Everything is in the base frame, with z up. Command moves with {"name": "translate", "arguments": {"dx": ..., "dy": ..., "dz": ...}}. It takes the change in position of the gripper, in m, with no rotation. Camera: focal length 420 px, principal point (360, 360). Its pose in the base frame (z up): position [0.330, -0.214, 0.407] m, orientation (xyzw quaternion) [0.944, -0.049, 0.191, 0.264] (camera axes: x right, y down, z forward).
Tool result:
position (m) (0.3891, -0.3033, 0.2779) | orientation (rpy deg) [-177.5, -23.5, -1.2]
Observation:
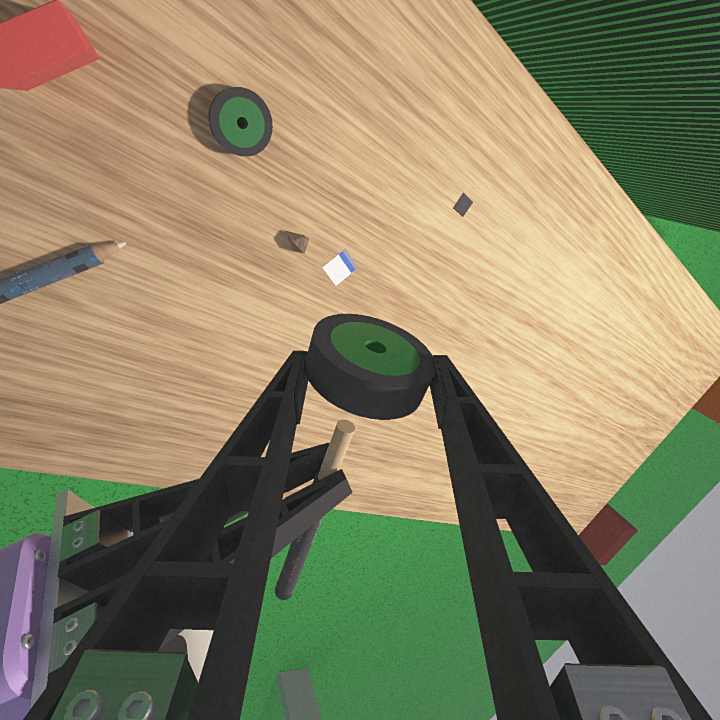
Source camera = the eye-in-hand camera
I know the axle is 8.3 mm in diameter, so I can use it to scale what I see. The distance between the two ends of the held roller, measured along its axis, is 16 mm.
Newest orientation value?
[-177.5, -23.5, -1.2]
